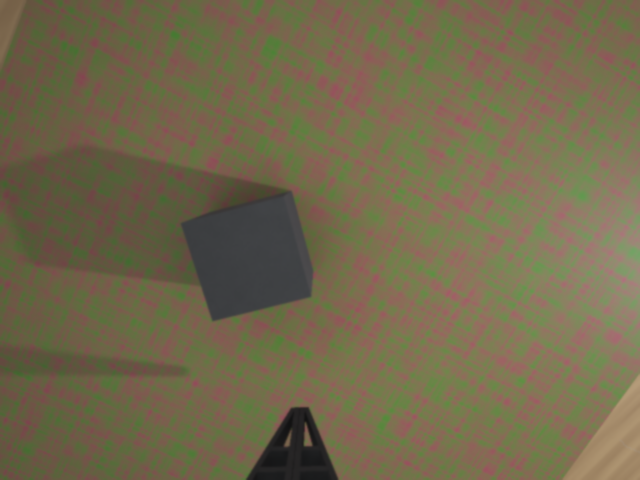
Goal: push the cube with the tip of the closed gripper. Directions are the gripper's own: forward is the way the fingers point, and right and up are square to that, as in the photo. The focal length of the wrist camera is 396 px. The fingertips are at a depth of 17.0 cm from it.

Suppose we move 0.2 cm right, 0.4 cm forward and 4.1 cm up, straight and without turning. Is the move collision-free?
Yes.
